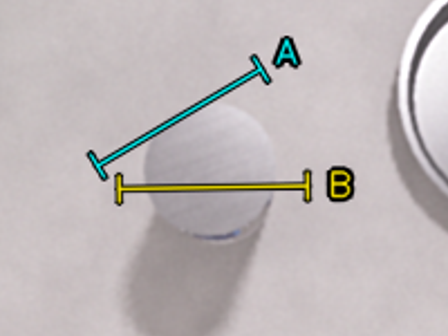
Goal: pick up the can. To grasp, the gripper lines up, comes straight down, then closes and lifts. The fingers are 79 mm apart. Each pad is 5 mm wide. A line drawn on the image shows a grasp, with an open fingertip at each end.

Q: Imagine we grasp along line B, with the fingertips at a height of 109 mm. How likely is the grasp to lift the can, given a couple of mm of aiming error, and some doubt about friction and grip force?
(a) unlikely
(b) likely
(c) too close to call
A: b
